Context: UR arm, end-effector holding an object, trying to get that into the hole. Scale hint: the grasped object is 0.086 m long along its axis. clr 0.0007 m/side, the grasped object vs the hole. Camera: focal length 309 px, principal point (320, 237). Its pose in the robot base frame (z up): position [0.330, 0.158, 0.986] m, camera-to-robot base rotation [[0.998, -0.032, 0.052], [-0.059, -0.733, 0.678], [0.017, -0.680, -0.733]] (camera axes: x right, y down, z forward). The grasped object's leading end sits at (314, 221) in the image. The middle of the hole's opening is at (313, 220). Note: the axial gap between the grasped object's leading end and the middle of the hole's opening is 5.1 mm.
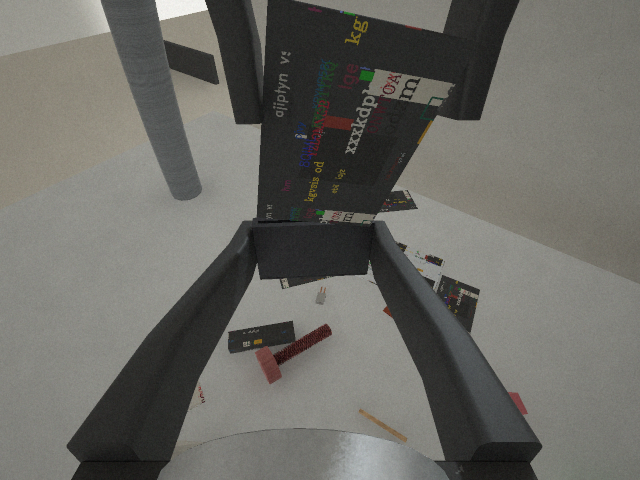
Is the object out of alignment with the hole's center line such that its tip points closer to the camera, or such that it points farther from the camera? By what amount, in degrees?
farther, 19°

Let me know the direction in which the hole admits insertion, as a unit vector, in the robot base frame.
[0.00, -0.15, -0.99]

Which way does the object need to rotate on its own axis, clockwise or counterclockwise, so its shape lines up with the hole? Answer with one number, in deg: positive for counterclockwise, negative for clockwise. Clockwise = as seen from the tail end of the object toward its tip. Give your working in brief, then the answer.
Across its tip, its midline runs from (259, 217) to (366, 226)
Matched to the hole, that would run from (259, 217) to (366, 226)
So it's rolled about 0°
Final answer: 0

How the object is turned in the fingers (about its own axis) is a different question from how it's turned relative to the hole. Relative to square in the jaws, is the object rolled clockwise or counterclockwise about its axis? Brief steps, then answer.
Across its tip, its midline runs from (259, 217) to (366, 226)
Square in the fingers, that would run from (259, 218) to (366, 224)
So it's rolled about 2° clockwise
Final answer: clockwise

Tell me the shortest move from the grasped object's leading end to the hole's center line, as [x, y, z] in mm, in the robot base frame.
[-0.4, 8.3, -1.2]

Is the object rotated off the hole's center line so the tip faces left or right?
left

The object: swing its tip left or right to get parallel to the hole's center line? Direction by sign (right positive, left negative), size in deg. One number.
11

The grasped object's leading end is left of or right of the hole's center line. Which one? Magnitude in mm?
right, 0.7 mm

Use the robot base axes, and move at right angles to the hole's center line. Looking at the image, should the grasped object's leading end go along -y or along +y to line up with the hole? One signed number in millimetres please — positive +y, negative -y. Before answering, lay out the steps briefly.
Move right ≈ -0.7 mm, along [1.00, -0.04, 0.01]
Move farther from the camera ≈ 8.4 mm, along [0.04, 0.99, -0.15]
y: -0.7 × -0.04 + 8.4 × 0.99 = 8.3 mm
Final answer: 8.3

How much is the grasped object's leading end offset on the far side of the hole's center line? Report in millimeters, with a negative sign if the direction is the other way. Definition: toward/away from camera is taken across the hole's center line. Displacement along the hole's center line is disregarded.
-8.4

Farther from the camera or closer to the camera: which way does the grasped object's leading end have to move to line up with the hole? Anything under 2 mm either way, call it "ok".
farther

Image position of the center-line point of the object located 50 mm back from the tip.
(342, 138)

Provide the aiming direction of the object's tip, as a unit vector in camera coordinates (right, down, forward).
[-0.20, 0.52, 0.83]

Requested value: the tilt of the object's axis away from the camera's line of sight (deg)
36°

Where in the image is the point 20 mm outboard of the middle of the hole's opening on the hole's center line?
(313, 185)

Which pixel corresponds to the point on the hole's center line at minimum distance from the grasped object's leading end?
(313, 211)

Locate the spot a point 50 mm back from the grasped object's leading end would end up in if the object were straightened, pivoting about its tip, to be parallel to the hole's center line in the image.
(314, 112)
